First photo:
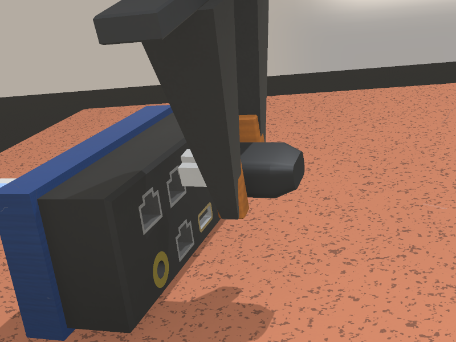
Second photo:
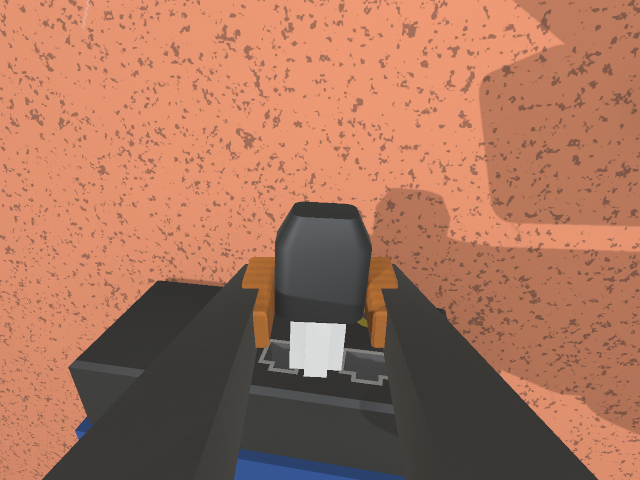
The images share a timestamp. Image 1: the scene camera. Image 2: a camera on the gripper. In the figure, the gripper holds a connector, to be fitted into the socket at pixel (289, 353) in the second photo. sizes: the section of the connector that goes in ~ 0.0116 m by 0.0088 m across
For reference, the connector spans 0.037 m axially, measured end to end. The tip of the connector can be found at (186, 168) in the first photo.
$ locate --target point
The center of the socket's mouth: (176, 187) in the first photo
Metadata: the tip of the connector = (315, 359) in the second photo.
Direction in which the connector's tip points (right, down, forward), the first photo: [-0.93, -0.02, 0.38]
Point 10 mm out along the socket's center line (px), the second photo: (287, 323)
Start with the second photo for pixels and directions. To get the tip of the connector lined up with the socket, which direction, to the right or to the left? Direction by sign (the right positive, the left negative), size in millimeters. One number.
-6
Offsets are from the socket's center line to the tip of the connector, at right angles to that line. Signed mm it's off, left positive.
-6 mm
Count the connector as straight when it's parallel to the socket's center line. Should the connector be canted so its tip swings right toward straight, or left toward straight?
Right
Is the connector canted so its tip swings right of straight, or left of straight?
Left
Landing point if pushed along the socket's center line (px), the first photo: (161, 168)
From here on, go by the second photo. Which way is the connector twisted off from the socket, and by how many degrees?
Counterclockwise, 10°
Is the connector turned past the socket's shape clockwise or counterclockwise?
counterclockwise
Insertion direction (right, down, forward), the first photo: [-0.94, 0.01, 0.33]
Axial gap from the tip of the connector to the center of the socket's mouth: 9 mm
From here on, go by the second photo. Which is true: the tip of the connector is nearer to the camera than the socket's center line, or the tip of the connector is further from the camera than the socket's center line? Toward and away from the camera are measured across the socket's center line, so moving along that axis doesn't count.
Nearer
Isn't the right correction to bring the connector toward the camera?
No
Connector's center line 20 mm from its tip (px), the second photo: (320, 286)
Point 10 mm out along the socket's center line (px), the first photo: (203, 187)
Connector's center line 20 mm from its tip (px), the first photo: (245, 169)
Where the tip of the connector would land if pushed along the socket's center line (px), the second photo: (315, 387)
